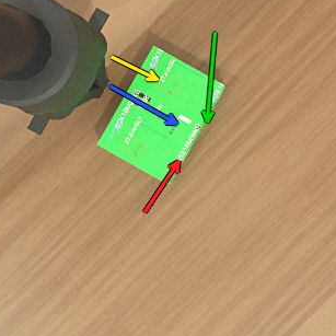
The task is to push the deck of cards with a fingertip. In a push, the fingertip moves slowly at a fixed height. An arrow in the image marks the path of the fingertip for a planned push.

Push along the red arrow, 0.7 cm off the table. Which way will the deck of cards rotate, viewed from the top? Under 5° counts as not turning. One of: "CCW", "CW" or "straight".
CCW
